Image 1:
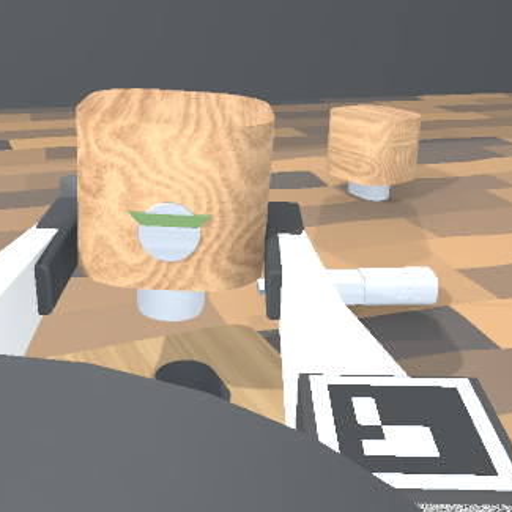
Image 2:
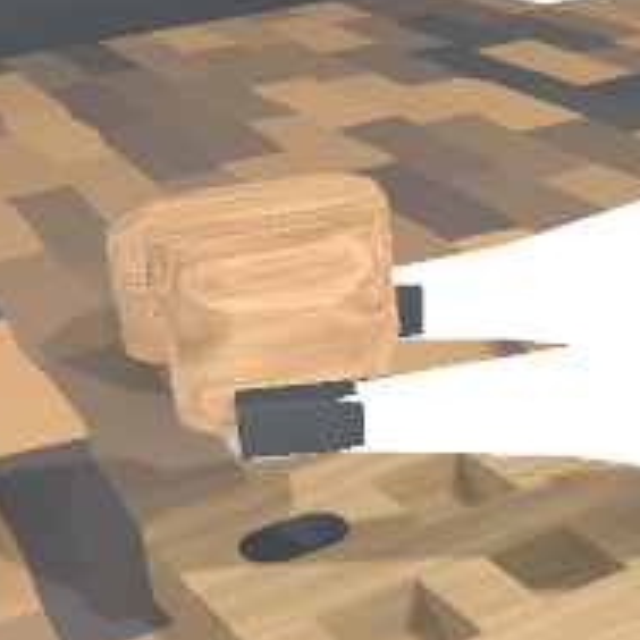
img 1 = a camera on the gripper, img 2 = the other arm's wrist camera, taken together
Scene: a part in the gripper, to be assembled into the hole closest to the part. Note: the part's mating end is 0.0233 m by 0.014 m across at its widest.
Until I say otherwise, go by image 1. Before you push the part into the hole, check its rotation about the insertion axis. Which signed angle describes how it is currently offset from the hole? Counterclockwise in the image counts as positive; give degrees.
-22°

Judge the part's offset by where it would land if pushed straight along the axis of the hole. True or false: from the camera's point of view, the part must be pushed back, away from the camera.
True

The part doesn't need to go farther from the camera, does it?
Yes, it does.

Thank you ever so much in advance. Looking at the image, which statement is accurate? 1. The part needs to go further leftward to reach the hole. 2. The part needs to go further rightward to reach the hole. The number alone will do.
2

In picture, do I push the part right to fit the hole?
Yes

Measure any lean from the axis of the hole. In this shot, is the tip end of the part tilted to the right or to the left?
It's tilted to the left.
